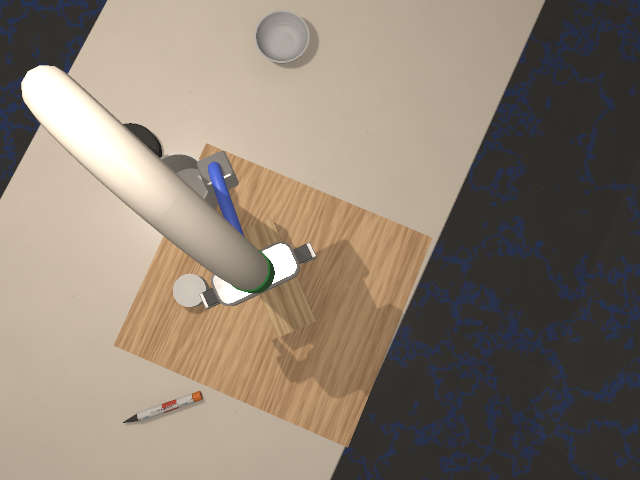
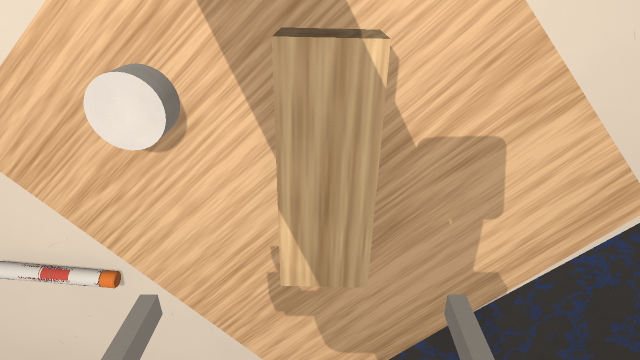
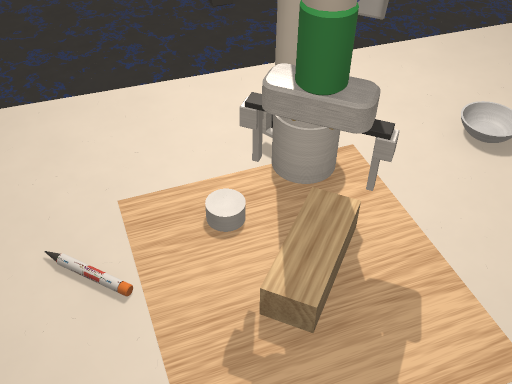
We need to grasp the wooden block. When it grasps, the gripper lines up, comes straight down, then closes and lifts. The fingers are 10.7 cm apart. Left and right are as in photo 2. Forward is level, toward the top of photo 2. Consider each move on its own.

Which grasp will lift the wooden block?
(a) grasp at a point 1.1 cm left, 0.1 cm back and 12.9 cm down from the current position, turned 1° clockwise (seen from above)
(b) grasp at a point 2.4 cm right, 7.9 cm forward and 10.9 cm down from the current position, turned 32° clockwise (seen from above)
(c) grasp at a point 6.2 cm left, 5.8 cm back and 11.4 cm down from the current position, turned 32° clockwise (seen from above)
(a)

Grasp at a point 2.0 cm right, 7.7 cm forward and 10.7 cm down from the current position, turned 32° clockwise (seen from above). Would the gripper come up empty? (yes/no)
yes

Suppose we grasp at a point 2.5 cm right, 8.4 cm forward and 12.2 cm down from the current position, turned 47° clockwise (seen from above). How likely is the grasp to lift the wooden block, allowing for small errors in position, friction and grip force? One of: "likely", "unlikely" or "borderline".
unlikely
